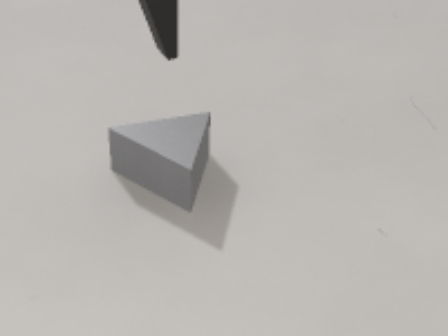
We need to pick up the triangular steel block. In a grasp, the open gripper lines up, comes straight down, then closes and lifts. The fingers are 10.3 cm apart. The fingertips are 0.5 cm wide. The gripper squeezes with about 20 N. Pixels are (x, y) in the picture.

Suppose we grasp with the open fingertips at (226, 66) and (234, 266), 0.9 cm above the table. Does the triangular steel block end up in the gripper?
No
